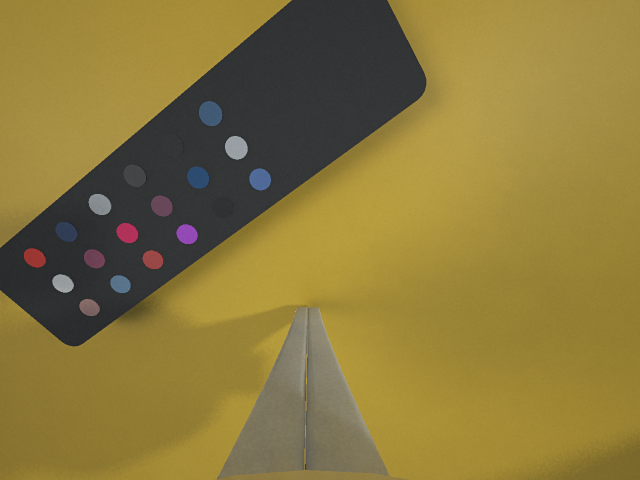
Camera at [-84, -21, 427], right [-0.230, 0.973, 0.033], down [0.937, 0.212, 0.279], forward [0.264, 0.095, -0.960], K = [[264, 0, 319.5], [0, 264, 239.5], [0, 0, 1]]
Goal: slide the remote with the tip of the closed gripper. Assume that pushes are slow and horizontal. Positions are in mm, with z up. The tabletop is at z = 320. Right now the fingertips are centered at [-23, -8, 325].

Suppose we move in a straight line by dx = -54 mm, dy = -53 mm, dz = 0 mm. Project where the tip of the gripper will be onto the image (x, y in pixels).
[197, 154]

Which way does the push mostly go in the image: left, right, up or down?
up

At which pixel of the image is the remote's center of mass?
[199, 183]

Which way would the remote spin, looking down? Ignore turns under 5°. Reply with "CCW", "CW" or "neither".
CCW
